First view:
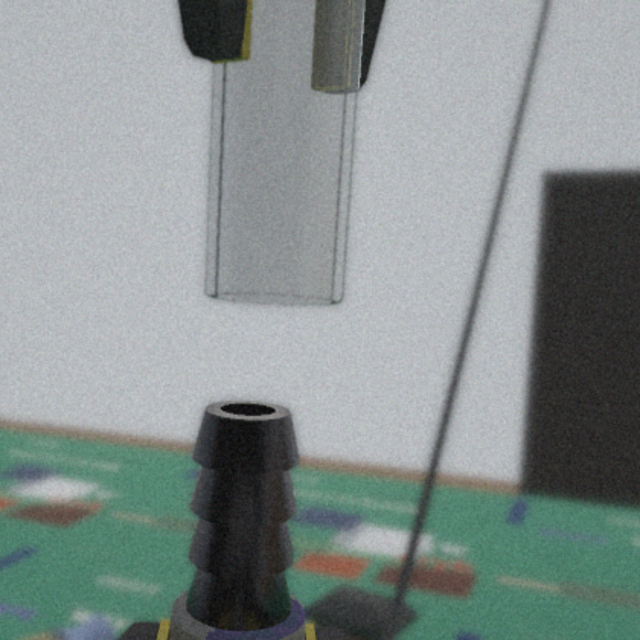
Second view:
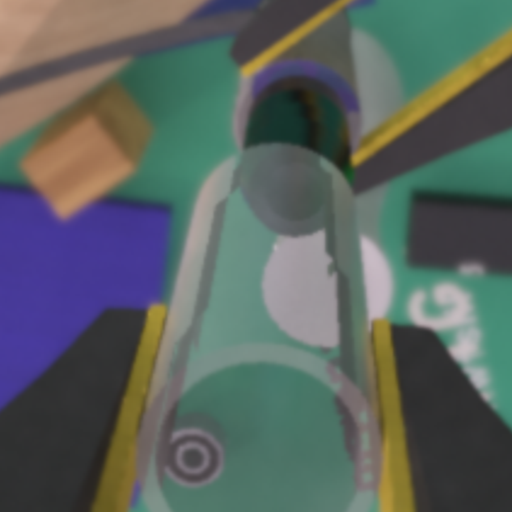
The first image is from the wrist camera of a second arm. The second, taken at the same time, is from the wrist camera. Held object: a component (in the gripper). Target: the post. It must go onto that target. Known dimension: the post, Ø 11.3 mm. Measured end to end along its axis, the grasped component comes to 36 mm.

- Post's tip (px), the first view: (248,409)
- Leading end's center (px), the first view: (273,299)
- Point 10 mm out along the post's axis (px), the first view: (252,310)
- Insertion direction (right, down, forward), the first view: [-0.05, 0.98, 0.19]
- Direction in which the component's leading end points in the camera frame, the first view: [-0.05, 0.98, 0.19]
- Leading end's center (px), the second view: (276,222)
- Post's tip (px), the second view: (295,192)
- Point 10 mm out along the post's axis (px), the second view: (294,232)
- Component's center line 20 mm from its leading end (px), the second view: (268,329)
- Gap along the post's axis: 11.2 mm
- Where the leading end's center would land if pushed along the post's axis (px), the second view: (279,177)
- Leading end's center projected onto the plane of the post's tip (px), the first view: (267,409)
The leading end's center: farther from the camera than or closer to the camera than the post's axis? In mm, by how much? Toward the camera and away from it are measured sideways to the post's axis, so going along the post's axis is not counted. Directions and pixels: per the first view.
0.4 mm farther
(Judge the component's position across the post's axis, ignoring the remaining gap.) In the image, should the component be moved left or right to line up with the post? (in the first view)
Left
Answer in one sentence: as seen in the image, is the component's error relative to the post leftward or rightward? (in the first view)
Its error is rightward.
